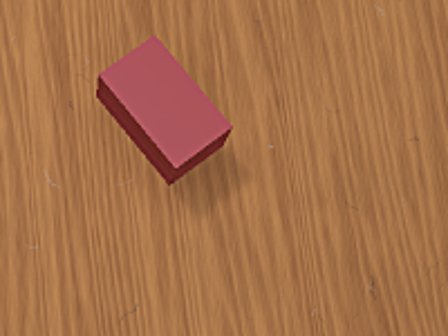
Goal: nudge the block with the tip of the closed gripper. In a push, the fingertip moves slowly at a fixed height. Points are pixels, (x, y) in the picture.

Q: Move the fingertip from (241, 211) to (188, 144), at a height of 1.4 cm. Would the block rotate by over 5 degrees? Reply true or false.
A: false
